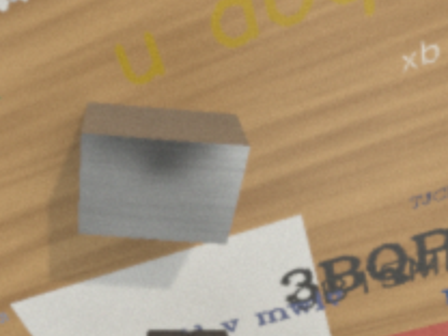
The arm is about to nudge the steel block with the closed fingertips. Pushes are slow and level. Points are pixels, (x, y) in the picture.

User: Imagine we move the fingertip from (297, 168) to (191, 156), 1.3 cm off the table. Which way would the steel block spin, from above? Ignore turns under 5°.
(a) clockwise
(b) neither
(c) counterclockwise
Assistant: c
